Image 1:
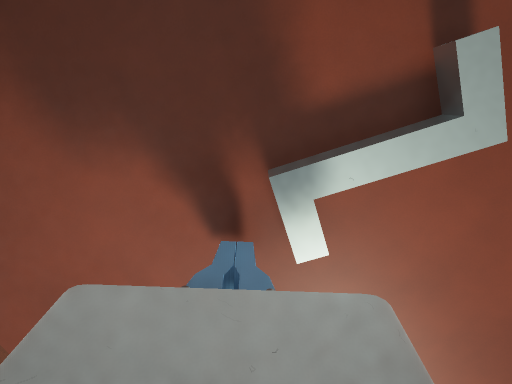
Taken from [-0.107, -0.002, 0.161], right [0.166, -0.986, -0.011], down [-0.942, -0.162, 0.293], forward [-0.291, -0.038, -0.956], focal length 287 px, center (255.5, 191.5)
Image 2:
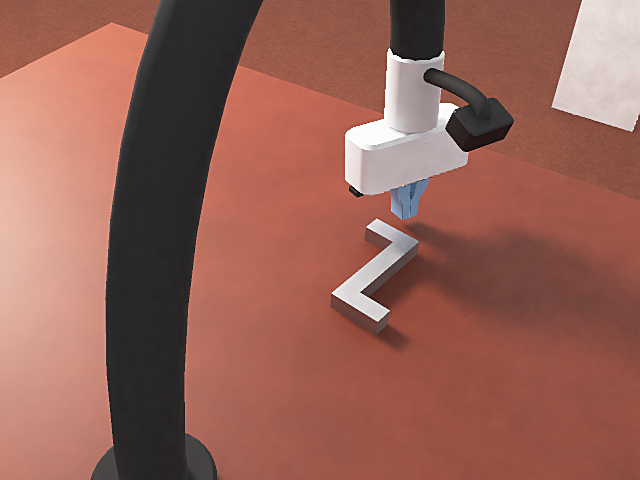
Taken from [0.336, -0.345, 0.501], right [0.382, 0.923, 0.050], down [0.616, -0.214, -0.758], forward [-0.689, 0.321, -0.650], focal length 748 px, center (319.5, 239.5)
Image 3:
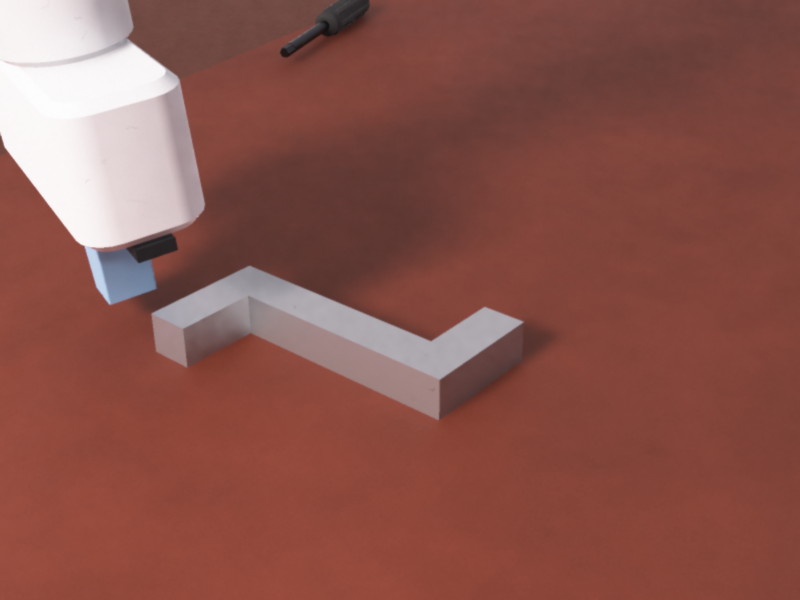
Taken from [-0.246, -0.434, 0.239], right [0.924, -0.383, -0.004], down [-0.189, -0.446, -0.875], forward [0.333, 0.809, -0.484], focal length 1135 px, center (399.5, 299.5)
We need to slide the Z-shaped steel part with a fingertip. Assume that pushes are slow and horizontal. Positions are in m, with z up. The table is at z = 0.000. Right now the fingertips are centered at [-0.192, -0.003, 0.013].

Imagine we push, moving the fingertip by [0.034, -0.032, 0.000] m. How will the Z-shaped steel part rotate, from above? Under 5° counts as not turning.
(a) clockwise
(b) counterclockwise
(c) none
c

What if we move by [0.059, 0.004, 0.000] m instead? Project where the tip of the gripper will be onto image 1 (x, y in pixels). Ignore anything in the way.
[245, 156]
